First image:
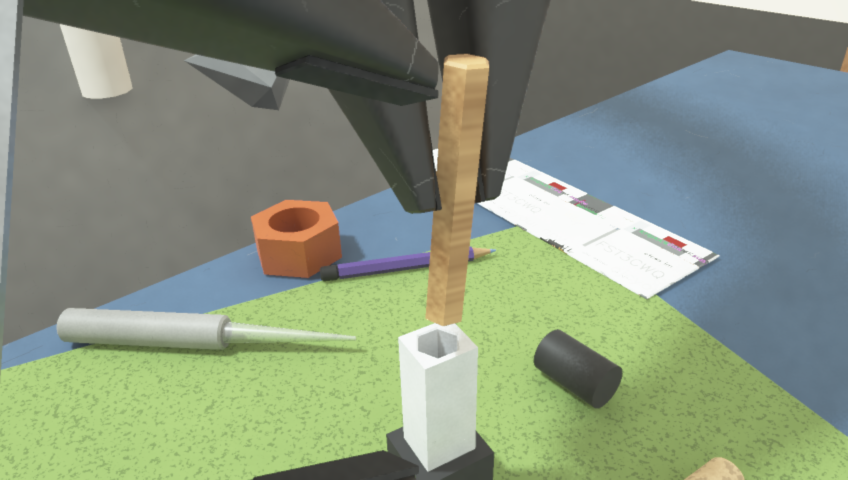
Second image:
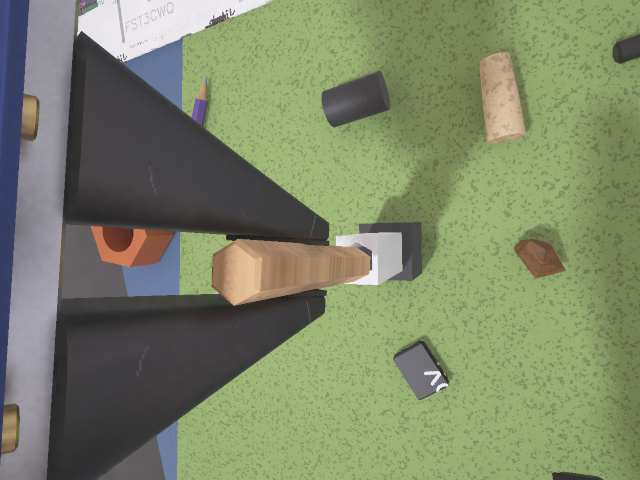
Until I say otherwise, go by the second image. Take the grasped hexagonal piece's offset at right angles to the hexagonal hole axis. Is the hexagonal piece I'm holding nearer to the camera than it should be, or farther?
It's nearer than it should be.

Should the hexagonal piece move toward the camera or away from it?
away

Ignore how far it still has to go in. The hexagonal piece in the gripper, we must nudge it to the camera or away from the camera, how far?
Away from the camera, 3.2 mm.

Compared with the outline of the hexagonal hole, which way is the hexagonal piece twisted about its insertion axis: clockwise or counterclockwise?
It's twisted clockwise.

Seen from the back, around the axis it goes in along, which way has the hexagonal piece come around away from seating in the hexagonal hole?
Clockwise

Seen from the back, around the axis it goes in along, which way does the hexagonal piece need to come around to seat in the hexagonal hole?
Counterclockwise

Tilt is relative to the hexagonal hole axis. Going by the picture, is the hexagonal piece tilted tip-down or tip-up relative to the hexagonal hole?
tip-down

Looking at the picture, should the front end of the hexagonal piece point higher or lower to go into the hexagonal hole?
higher

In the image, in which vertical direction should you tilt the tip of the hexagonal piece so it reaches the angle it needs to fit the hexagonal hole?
Up

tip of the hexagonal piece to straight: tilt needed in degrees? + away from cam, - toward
-2°

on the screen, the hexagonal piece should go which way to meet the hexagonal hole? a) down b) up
b

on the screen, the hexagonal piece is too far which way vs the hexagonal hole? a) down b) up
a

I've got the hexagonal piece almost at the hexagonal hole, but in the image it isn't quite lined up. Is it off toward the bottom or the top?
bottom
